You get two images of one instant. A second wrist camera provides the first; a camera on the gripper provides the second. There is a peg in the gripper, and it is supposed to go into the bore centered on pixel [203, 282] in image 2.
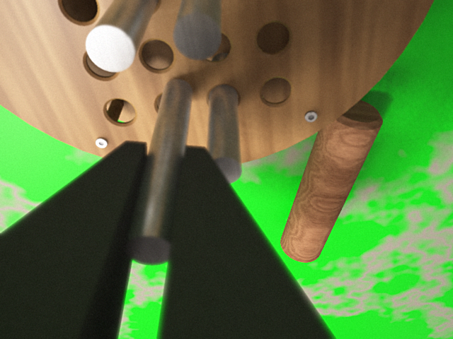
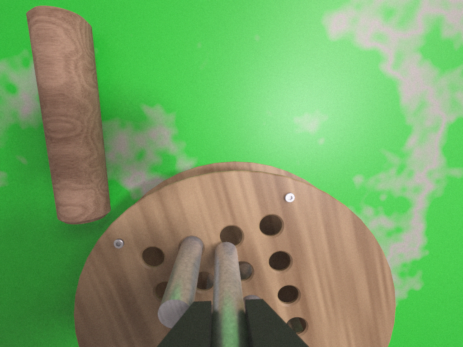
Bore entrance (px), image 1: (214, 48)
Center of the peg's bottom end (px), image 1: (178, 92)
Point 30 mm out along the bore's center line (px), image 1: (212, 100)
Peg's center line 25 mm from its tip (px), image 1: (169, 139)
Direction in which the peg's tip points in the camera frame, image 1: [-0.01, -0.65, 0.76]
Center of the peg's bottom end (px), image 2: (226, 252)
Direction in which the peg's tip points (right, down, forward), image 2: [-0.03, -0.20, 0.98]
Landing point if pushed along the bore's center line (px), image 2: (225, 250)
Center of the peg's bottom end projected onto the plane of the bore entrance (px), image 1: (178, 90)
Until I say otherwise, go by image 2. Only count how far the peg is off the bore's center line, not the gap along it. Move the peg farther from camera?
Yes
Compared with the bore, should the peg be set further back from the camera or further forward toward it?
Further back
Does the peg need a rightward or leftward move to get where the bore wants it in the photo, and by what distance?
Leftward, 9.1 mm
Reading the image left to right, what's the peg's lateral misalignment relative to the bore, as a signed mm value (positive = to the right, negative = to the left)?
+9.1 mm
